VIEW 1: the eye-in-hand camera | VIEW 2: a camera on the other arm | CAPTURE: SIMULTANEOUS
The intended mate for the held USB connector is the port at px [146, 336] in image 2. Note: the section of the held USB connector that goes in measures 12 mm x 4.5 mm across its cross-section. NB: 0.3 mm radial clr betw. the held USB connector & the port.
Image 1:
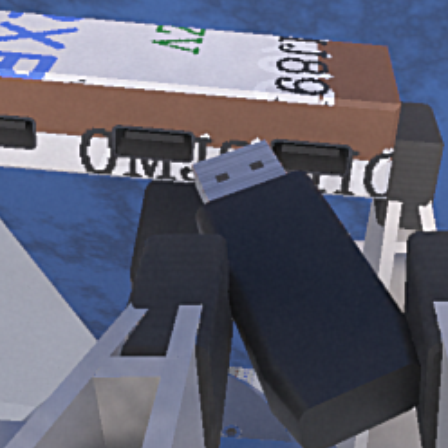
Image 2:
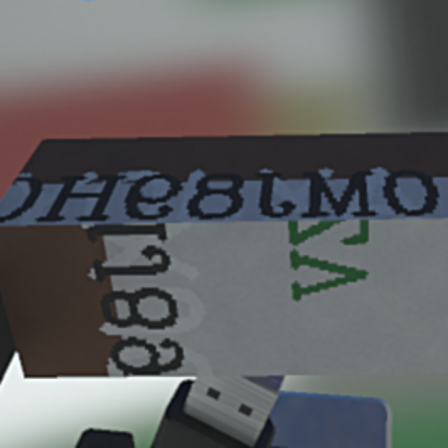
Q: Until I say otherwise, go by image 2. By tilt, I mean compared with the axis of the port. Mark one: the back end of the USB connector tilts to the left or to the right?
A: left
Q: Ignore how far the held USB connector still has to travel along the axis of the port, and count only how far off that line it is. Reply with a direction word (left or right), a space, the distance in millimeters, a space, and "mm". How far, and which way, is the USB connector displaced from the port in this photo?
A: right 13.2 mm
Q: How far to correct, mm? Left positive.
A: 13.2 mm
